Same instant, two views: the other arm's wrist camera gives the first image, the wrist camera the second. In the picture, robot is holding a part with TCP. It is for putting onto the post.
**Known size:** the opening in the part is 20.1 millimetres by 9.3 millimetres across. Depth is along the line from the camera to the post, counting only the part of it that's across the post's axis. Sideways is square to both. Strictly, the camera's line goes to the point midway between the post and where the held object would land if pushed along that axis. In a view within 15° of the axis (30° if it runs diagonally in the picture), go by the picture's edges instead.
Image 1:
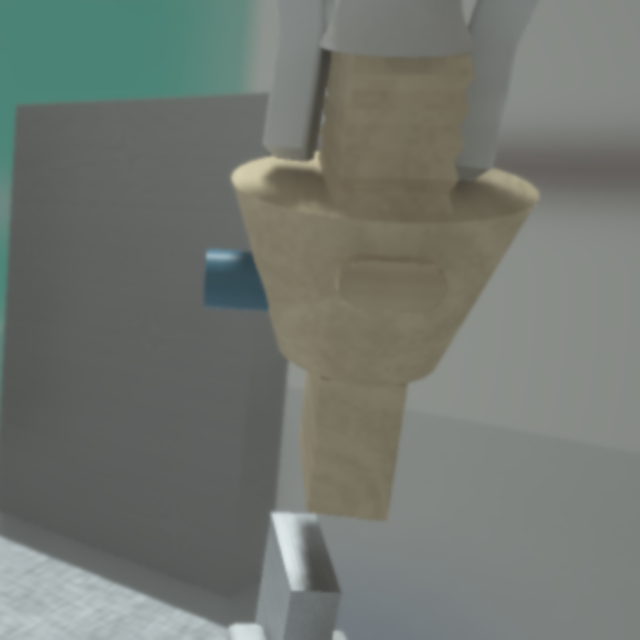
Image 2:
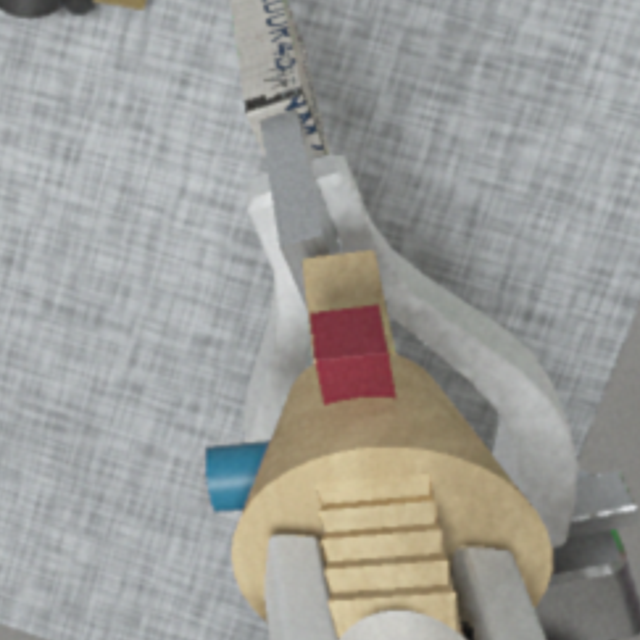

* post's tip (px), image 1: [304, 550]
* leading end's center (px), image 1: [339, 476]
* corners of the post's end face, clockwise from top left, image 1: [271, 512], [315, 514], [341, 593], [291, 590]
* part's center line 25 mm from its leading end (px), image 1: [356, 343]
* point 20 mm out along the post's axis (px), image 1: [320, 455]
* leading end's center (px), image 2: [347, 306]
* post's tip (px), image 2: [316, 278]
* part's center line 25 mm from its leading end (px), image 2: [365, 415]
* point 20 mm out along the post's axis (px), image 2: [331, 359]
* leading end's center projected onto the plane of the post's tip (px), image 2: [336, 256]
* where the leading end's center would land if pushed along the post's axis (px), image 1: [328, 535]

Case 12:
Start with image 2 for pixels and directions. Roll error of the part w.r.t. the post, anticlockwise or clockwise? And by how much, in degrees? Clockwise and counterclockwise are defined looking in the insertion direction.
9° clockwise

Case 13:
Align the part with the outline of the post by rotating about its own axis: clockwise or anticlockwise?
anticlockwise

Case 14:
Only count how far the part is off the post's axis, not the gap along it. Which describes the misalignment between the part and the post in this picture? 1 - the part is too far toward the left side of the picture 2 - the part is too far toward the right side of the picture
2

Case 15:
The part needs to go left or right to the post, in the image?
Left

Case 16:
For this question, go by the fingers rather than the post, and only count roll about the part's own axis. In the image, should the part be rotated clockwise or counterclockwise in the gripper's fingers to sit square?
clockwise

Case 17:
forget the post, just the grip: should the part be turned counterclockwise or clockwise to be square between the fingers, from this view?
clockwise

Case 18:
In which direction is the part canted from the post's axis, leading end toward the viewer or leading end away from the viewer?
away

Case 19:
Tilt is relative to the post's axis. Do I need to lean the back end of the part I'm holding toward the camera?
No.

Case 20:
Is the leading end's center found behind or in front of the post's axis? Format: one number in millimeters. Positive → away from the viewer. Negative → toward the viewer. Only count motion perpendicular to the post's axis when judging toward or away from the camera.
-4.6

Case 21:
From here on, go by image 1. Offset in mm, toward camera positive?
-5.3 mm

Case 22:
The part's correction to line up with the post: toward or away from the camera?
Toward

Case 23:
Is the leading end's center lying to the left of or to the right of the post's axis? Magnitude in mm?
3.5 mm right

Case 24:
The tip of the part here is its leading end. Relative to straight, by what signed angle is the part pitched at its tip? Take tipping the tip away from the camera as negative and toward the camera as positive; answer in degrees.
+3°
